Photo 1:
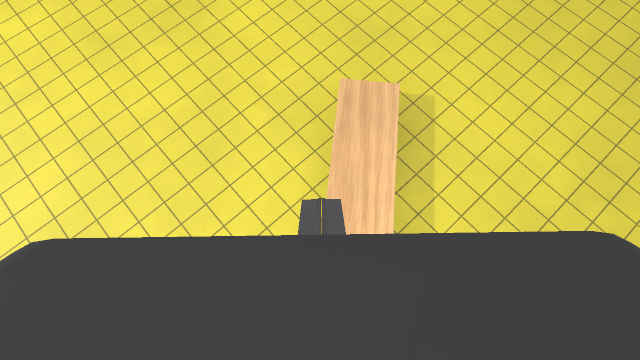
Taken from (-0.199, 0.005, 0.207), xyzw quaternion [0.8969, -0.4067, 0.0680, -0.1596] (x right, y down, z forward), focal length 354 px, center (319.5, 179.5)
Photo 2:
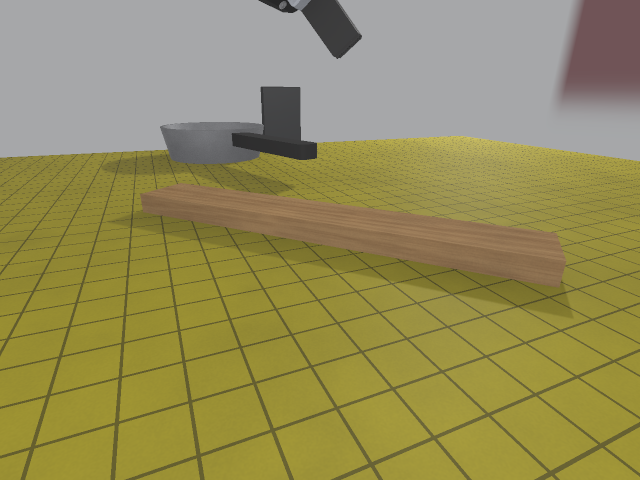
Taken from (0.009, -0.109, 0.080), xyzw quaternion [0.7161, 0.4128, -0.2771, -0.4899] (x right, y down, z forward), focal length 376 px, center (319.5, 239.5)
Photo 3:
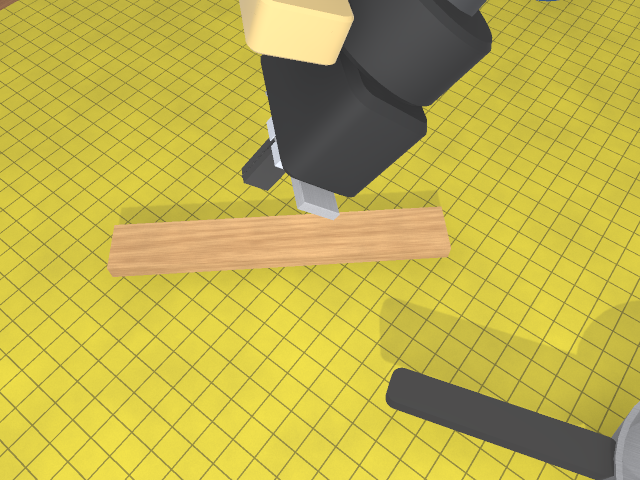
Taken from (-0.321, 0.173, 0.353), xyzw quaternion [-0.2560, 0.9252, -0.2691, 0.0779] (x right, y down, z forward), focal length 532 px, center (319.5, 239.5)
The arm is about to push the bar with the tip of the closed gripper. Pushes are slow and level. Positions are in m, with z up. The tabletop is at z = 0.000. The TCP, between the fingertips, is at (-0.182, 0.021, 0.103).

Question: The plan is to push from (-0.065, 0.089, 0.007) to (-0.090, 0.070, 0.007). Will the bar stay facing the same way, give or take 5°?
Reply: Yes.
